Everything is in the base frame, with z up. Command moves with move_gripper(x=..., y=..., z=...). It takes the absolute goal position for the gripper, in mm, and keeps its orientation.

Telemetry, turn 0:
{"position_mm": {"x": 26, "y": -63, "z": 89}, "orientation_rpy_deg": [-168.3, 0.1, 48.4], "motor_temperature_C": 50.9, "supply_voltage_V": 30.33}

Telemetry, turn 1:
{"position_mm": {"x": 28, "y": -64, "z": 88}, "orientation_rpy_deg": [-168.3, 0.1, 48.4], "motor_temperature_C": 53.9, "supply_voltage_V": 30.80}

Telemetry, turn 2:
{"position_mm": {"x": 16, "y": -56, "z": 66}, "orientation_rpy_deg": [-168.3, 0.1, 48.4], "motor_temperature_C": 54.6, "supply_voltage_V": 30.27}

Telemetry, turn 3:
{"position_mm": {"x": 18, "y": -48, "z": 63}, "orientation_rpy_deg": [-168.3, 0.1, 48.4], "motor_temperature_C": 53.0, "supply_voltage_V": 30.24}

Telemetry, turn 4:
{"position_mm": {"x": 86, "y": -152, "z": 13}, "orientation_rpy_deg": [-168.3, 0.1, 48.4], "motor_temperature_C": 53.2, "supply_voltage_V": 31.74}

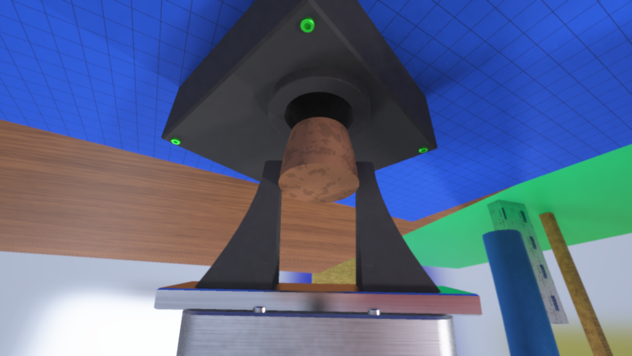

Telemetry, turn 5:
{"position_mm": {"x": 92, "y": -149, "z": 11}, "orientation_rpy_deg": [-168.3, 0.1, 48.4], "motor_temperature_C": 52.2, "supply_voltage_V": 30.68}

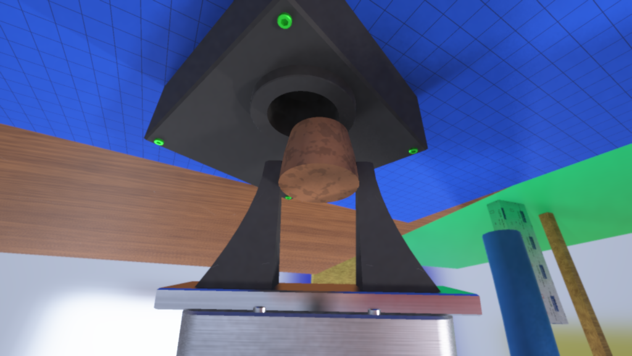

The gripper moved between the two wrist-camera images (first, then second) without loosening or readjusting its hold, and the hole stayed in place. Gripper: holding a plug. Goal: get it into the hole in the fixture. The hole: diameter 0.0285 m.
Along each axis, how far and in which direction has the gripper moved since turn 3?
{"x": 74, "y": -101, "z": -52}
